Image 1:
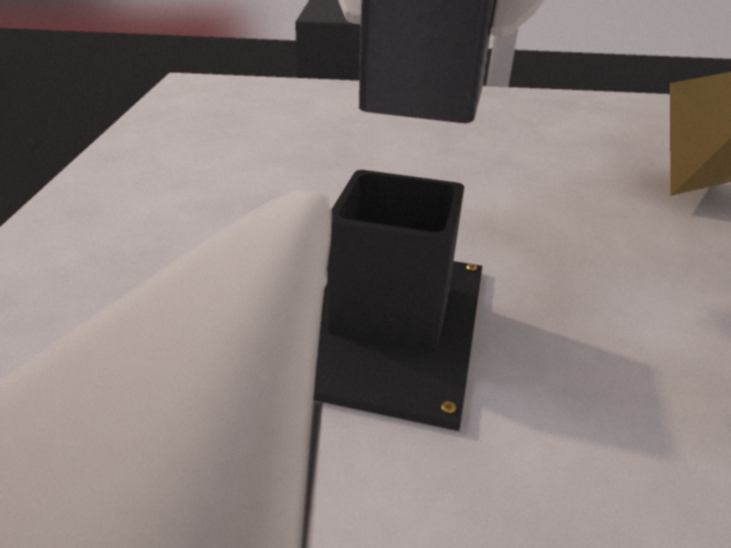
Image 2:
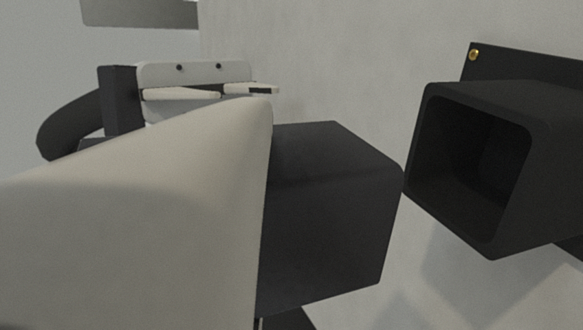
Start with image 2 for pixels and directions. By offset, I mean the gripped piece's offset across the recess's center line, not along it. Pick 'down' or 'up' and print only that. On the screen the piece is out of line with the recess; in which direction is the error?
down

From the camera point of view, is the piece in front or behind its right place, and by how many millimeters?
Behind, 3.4 mm
